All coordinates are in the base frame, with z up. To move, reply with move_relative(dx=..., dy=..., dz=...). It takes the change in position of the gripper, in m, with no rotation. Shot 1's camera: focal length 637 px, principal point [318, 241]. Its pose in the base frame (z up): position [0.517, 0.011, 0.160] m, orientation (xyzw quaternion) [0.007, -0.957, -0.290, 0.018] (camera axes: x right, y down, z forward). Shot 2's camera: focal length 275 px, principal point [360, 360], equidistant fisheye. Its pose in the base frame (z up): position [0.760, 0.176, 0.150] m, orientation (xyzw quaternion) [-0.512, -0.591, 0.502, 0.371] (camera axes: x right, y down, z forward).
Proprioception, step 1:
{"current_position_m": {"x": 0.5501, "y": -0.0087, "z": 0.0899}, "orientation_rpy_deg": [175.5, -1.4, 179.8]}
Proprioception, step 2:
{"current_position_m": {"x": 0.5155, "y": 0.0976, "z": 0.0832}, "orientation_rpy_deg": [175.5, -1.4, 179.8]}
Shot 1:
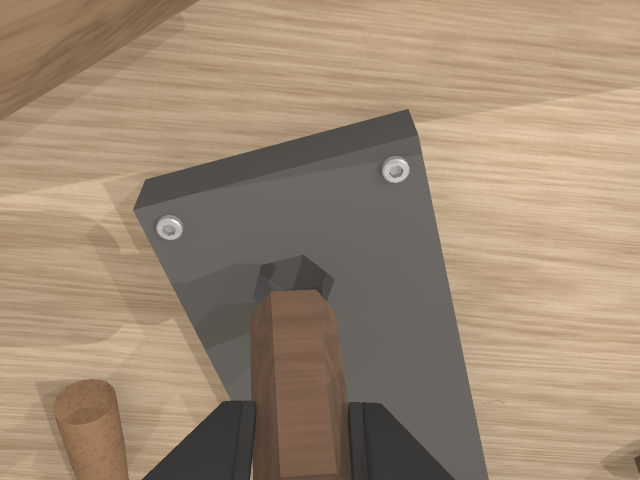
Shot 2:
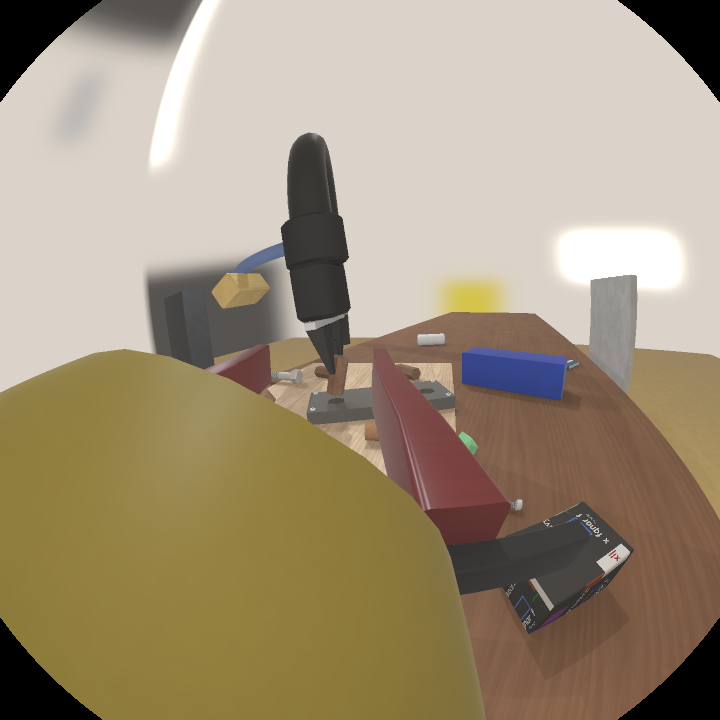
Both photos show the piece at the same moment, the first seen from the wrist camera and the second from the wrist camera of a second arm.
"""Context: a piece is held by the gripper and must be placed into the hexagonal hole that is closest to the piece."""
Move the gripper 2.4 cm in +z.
move_relative(dx=0.0000, dy=0.0000, dz=0.0240)
